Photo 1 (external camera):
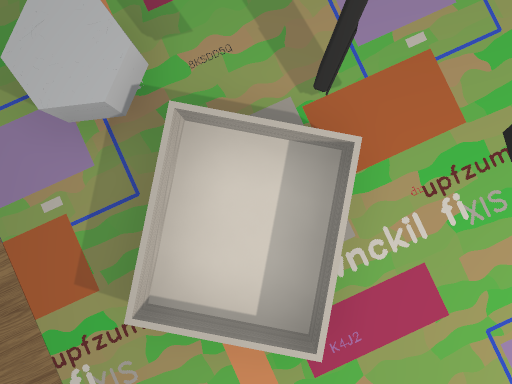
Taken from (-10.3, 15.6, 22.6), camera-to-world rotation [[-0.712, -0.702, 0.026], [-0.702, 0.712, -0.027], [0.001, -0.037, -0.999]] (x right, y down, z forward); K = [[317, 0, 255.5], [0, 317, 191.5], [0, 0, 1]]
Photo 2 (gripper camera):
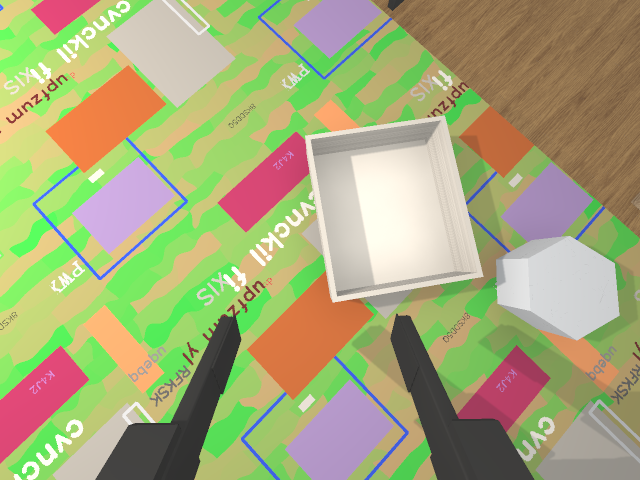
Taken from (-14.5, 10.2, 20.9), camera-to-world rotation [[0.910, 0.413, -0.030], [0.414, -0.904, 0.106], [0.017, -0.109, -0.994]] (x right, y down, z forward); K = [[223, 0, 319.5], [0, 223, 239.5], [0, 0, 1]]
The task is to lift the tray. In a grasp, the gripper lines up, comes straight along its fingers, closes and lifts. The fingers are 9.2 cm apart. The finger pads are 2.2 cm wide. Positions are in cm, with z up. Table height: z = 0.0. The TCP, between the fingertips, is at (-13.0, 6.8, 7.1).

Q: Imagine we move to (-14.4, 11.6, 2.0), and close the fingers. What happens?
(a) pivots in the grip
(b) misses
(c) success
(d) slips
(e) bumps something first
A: c

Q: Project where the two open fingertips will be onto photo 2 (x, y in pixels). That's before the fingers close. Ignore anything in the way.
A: (269, 249) and (378, 249)
